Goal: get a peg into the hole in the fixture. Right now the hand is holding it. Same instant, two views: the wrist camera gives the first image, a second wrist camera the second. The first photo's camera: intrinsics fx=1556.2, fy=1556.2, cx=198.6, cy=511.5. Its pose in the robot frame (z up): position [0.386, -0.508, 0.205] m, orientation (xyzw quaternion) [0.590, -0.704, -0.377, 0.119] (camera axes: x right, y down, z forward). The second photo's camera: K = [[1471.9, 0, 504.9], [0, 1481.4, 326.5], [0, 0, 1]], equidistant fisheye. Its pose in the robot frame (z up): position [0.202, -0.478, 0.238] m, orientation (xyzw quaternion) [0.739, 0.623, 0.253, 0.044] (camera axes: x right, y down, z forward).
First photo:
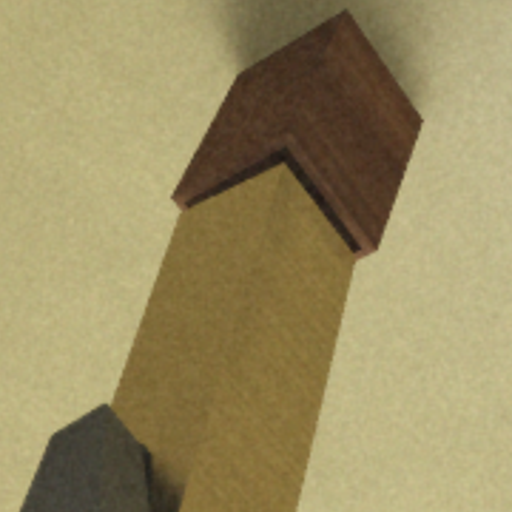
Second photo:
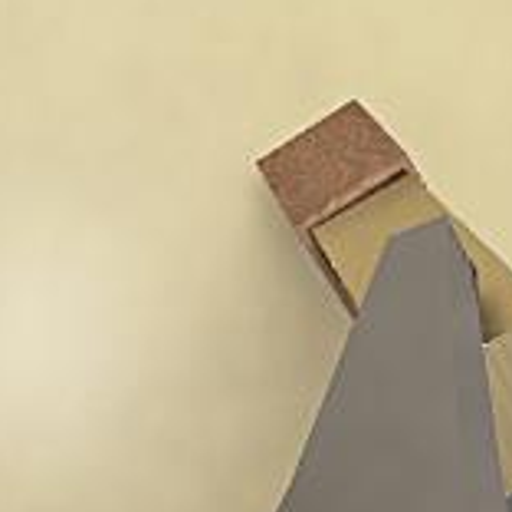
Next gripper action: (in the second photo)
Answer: Tilt the peg's rear end 3 degrees right and 5 degrees down in the image, pivoting on its tip. Turn it 3 degrees counterclockwise, as seen from its rear end. Then push it straight in.
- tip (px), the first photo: x=267, y=235
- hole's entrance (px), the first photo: x=272, y=225
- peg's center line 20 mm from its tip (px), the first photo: x=237, y=336
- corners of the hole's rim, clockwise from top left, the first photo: x=183, y=202, x=285, y=145, x=362, y=249, x=259, y=298
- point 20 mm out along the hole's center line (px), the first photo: x=232, y=313
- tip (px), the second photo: x=387, y=249
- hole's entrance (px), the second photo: x=383, y=243
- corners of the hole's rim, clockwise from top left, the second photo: x=306, y=230, x=404, y=166, x=457, y=257, x=362, y=318
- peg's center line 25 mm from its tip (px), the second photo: x=424, y=296
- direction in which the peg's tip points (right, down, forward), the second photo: [-0.27, -0.30, 0.91]
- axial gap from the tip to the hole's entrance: 2 mm
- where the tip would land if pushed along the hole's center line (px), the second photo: x=383, y=244
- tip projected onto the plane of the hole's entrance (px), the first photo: x=272, y=225
